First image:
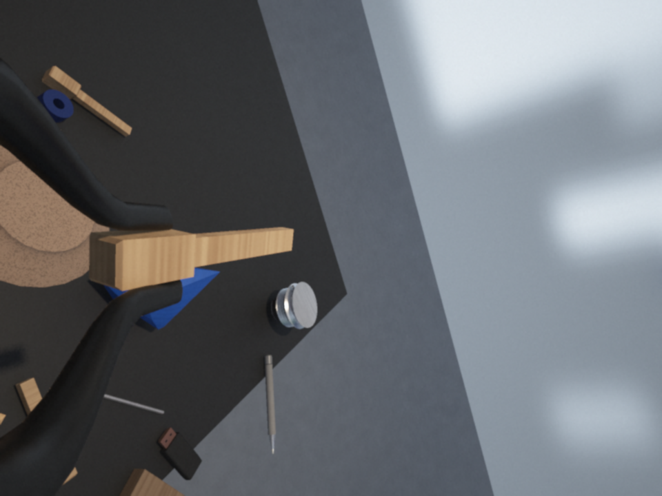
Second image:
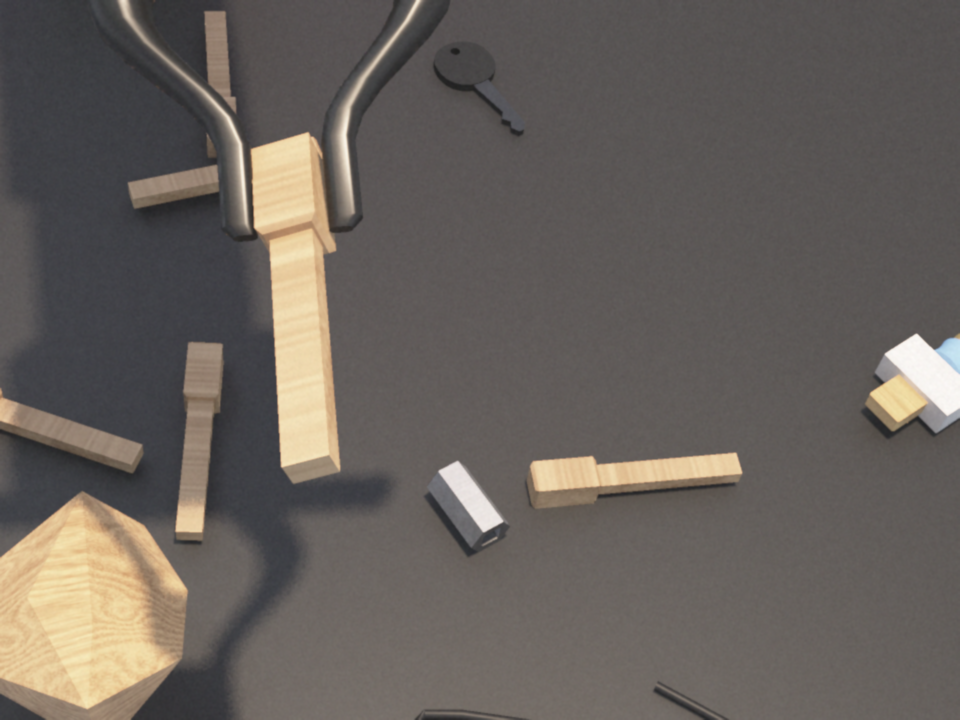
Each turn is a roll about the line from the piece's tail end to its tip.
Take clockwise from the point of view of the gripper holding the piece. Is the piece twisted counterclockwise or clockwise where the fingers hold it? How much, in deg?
clockwise, 15°
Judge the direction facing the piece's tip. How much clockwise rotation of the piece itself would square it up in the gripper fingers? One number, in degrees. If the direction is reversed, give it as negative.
+15
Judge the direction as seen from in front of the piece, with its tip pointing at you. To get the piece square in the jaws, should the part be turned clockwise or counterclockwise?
clockwise
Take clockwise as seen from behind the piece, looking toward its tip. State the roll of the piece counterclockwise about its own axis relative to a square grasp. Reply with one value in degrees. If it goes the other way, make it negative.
-15
